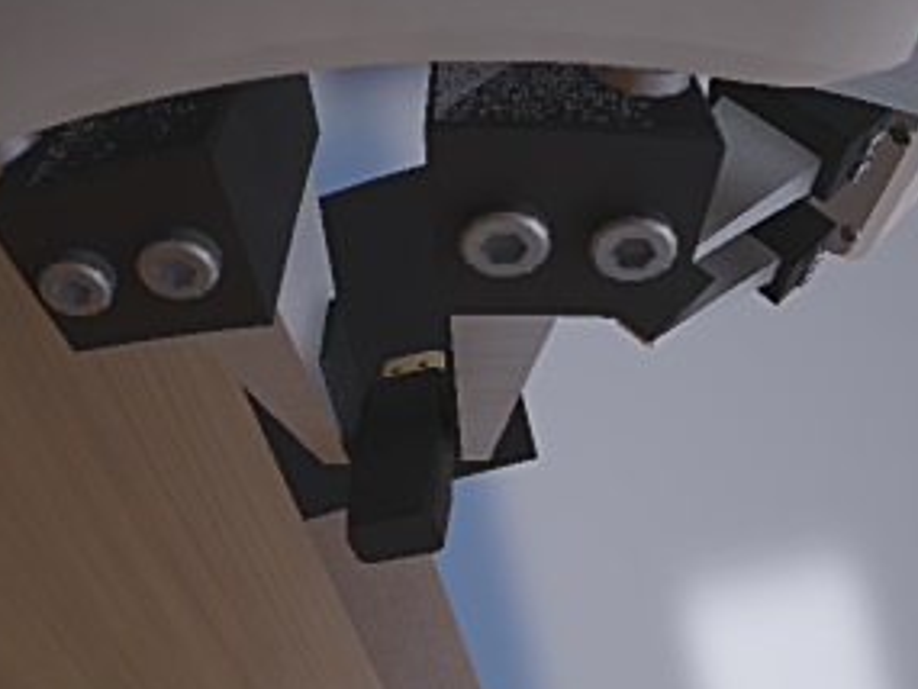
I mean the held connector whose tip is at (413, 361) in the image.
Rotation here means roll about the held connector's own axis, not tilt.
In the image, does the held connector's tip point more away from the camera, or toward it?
Away

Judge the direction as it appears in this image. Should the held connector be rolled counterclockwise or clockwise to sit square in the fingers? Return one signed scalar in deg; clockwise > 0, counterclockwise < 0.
13

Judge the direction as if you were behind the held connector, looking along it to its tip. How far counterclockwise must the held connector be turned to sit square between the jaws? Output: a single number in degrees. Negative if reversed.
-13
